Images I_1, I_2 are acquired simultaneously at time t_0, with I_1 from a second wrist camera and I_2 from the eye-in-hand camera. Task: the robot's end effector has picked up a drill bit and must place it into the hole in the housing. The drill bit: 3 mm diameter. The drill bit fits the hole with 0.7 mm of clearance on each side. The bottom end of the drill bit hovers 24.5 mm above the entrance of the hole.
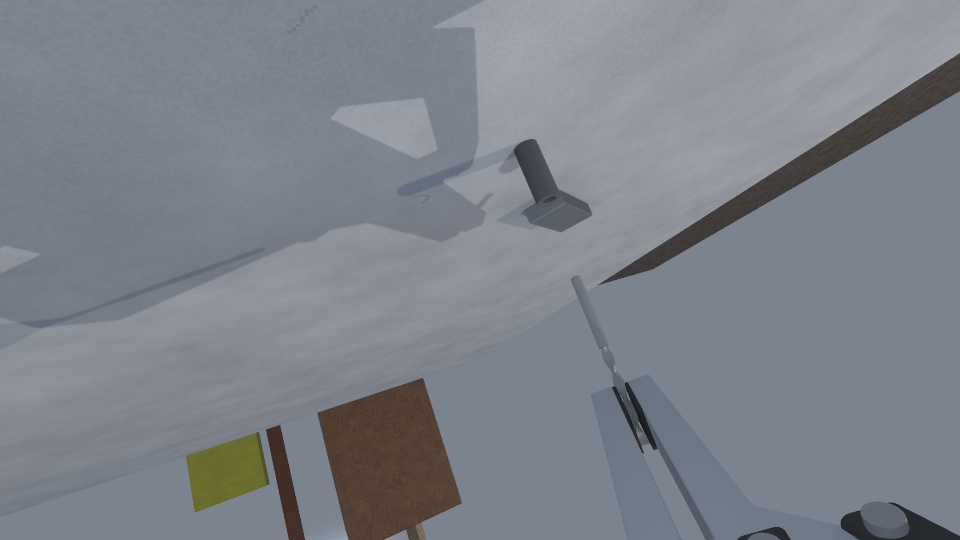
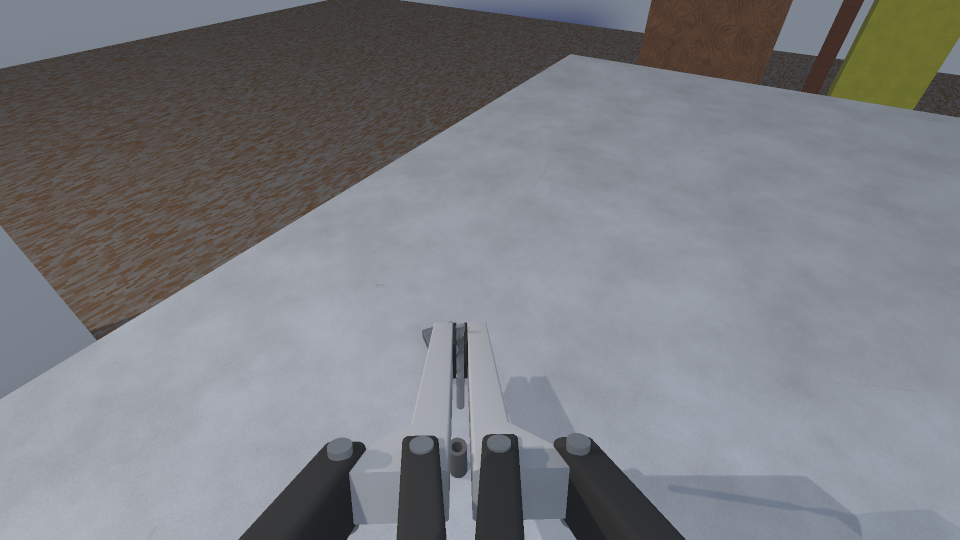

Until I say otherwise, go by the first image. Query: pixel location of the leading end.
(575,277)

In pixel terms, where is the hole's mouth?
(548,200)

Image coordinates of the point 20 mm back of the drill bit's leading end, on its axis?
(601,340)

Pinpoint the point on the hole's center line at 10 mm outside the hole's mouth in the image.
(561,229)

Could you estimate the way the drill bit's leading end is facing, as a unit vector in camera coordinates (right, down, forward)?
[-0.30, -0.90, 0.33]

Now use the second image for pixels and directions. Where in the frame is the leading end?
(460,406)

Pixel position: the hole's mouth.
(457,446)

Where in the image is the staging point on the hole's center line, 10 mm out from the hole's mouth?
(456,433)

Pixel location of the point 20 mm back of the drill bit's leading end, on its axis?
(460,377)

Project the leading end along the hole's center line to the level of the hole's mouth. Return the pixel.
(461,439)

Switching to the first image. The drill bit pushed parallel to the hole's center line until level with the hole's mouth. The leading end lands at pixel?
(544,206)

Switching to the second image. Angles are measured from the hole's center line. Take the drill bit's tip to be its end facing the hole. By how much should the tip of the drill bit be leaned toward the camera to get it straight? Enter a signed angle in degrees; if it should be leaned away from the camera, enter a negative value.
4°

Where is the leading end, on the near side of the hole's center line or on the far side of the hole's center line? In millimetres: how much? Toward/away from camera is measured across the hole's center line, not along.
3.1 mm to the far side

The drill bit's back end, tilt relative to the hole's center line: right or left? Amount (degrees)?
1 degree right

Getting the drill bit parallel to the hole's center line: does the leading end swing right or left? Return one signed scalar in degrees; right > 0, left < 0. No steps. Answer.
1
